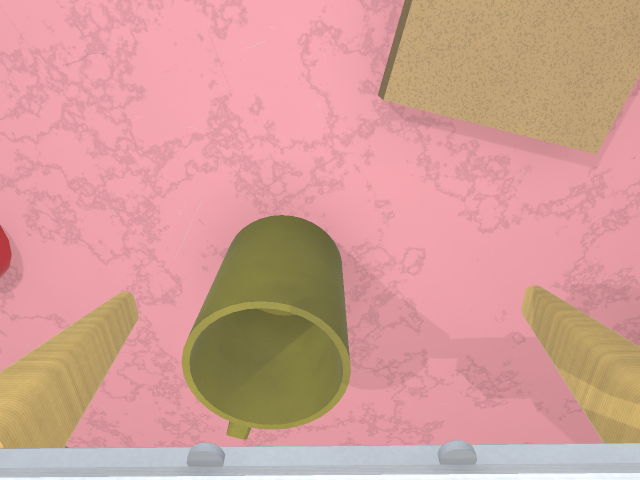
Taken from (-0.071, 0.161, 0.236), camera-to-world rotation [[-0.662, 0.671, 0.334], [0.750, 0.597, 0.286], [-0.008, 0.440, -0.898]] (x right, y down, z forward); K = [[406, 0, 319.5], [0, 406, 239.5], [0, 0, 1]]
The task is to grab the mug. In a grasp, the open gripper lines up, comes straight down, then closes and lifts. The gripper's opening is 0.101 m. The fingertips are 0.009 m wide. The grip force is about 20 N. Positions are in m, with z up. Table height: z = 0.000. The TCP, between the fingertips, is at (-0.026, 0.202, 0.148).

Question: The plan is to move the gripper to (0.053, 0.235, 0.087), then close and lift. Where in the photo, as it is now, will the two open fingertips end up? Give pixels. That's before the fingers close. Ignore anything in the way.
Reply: (163, 369) and (372, 367)

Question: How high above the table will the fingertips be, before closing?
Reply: 0.087 m

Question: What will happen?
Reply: It's held firmly, and lifts cleanly.
